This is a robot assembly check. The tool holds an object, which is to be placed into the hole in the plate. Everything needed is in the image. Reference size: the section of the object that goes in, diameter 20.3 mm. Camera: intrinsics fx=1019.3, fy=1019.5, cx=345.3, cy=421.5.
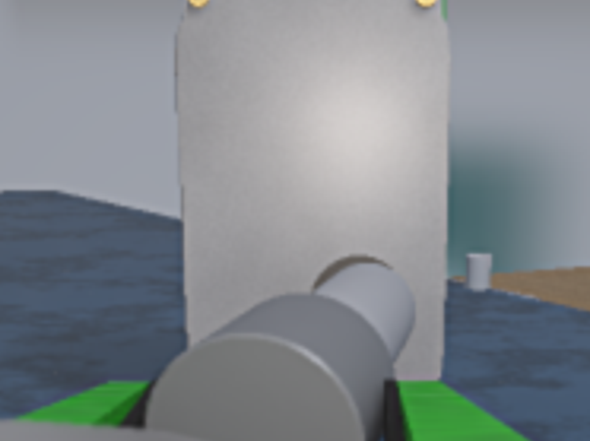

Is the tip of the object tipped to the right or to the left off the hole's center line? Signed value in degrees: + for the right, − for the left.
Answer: 9
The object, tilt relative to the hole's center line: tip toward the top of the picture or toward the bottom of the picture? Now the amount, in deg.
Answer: 0°
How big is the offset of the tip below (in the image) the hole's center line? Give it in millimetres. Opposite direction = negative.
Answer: -0.1
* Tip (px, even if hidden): (368, 310)
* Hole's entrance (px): (358, 304)
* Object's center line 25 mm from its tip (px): (350, 331)
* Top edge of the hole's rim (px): (358, 255)
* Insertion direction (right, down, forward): [0.01, -0.28, 0.96]
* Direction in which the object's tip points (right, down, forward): [0.16, -0.27, 0.95]
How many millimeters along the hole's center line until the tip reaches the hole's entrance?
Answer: Can't tell exactly from nearly end-on: roughly 0 to 15 mm. A side view would help.
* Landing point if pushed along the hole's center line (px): (368, 304)
